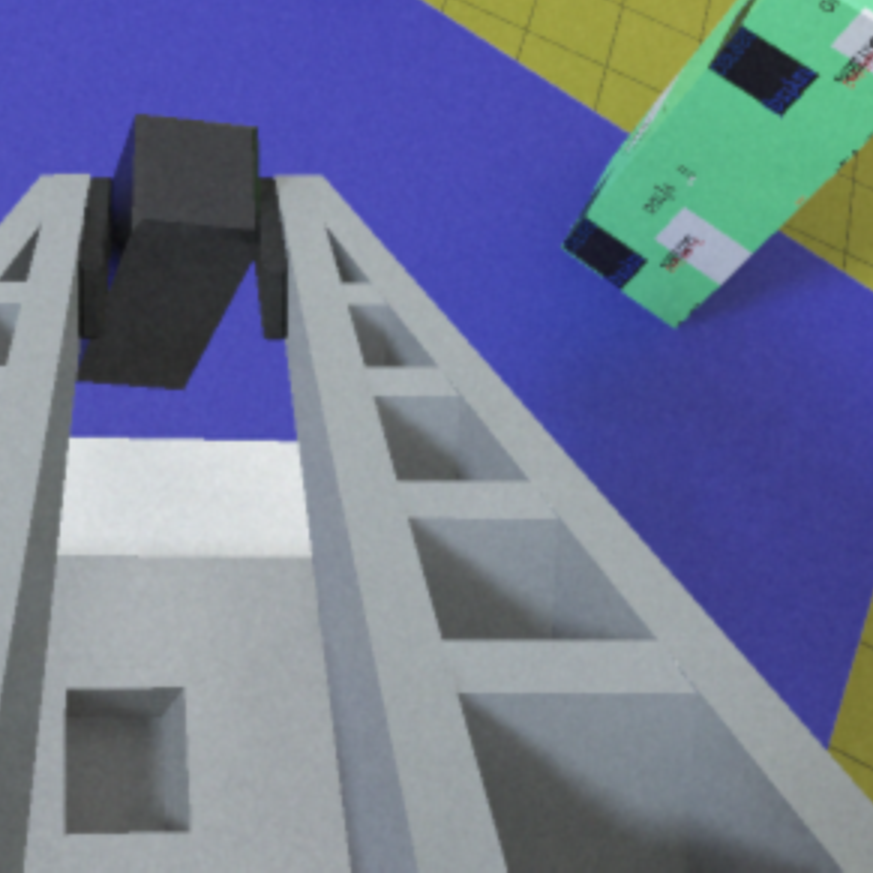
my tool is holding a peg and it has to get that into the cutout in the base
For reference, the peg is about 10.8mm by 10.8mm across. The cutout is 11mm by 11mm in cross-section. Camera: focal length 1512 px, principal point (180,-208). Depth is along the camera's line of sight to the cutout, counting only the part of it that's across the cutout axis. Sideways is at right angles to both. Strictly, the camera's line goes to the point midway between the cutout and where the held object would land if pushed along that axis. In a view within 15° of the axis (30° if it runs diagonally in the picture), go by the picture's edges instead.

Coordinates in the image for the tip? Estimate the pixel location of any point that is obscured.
(129,334)
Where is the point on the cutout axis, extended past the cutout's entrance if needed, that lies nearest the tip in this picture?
(146,732)
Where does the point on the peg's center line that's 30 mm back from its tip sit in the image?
(191,191)
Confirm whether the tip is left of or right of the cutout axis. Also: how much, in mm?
Left, 17.7 mm
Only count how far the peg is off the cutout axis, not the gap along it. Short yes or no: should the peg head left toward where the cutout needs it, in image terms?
No
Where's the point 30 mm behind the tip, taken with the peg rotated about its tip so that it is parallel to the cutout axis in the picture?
(186,189)
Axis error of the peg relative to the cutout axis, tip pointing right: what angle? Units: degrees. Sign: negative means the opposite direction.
-1
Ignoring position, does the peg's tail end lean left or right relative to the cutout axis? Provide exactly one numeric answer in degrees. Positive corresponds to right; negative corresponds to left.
1
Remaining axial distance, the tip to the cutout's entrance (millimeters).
Can't tell exactly when looking along the axis: about 4 to 21 mm. A look from the side would settle it.
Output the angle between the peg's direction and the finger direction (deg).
52°
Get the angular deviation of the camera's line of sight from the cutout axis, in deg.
14°
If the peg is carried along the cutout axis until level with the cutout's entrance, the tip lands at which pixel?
(112,375)
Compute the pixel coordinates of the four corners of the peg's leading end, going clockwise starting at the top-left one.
(84,285), (175,293), (174,385), (80,377)
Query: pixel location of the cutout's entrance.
(126,758)
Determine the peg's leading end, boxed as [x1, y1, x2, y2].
[80, 285, 175, 385]
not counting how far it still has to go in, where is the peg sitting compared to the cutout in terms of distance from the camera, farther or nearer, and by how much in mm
farther, 29.1 mm
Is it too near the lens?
No
